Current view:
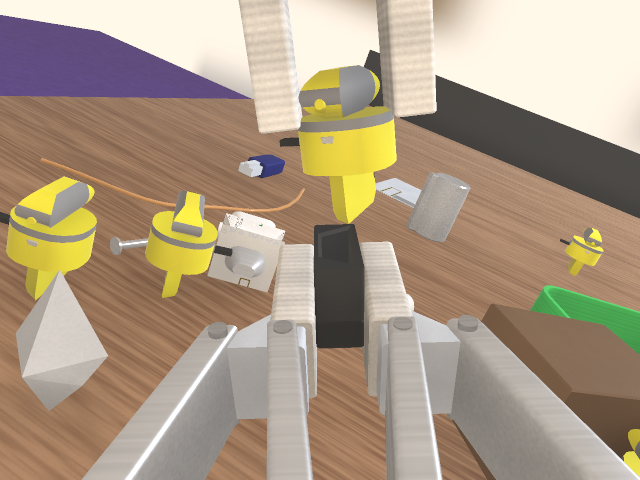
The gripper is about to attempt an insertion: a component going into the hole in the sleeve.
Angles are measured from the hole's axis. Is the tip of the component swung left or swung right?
It's swung right.

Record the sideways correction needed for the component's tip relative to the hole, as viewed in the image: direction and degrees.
Left, 5°

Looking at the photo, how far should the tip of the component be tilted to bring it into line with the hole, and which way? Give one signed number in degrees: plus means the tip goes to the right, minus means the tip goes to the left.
-5°

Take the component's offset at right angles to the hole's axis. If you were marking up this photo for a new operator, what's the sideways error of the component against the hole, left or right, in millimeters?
Right, 5 mm

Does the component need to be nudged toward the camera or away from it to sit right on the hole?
Toward it

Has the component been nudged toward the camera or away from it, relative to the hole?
Away from it
